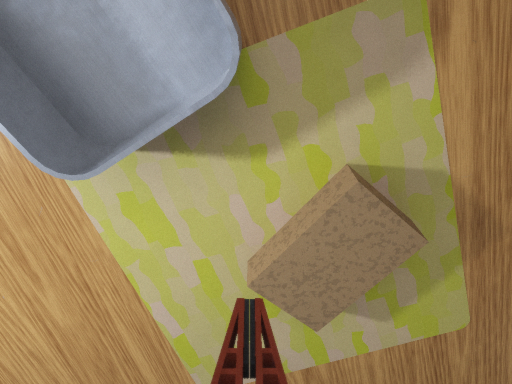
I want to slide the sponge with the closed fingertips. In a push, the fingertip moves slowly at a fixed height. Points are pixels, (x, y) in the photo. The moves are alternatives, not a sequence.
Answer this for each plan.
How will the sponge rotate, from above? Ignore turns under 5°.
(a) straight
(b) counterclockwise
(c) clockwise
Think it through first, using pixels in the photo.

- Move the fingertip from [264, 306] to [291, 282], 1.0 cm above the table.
Center of mass: [331, 252]
The line of the push goes through the center of mass.
That leaves almost no lever to turn it.
Answer: a

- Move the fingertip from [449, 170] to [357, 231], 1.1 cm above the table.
Center of mass: [331, 252]
The line of the push goes through the center of mass.
That leaves almost no lever to turn it.
Answer: a

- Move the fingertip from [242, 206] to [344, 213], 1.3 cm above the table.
Center of mass: [331, 252]
Looking along the push, its line passes 3.2 cm left of the center of mass.
Pushing on the left turns it clockwise.
Answer: c

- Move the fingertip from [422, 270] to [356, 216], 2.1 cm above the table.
Center of mass: [331, 252]
Looking along the push, its line passes 3.4 cm right of the center of mass.
Pushing on the right turns it counterclockwise.
Answer: b

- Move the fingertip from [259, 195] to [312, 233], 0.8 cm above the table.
Center of mass: [331, 252]
The line of the push goes through the center of mass.
That leaves almost no lever to turn it.
Answer: a
